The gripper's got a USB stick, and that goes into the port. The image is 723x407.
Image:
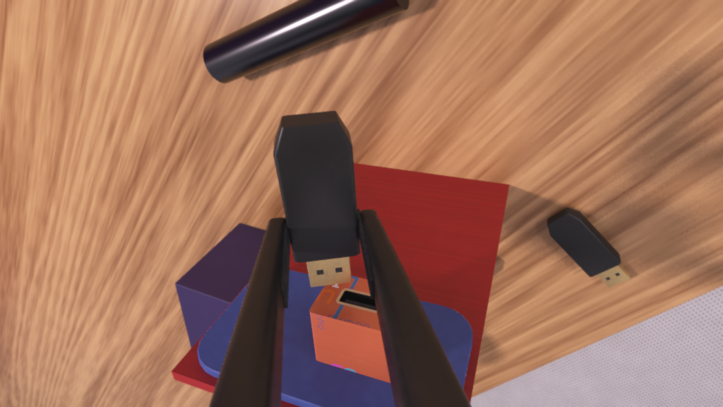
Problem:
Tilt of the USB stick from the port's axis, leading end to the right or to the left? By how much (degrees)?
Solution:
2° right
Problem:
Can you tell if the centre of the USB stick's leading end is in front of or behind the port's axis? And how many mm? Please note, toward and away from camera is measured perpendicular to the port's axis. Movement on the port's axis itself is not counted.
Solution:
2.2 mm behind
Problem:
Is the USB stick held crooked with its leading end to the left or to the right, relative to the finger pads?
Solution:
right
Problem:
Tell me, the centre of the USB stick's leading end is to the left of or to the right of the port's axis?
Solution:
left
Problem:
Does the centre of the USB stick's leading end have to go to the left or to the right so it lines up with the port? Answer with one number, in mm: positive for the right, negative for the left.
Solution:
+8.5
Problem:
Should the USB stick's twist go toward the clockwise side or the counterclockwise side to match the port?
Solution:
clockwise
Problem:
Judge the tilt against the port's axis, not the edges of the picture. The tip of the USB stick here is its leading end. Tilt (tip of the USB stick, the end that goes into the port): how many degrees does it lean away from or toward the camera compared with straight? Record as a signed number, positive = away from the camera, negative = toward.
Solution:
4°
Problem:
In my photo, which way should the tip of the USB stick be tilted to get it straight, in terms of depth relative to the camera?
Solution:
Toward the camera
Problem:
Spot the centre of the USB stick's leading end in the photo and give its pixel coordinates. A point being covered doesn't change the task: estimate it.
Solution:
[330, 279]
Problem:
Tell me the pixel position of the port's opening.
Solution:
[361, 300]
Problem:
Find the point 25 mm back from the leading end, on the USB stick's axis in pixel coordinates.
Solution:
[321, 211]
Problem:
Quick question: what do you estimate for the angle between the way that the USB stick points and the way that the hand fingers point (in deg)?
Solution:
86
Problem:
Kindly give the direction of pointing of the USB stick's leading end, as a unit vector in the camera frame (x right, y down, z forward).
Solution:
[0.05, 0.81, 0.58]
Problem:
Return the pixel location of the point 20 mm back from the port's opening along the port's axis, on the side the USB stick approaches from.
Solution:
[358, 246]
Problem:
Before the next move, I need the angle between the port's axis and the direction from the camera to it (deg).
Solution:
46
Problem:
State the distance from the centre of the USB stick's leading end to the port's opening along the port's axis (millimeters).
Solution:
7.0
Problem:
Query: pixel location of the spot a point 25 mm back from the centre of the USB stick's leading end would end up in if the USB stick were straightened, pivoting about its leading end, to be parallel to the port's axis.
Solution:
[324, 207]
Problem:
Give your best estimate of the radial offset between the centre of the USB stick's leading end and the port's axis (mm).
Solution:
8.8
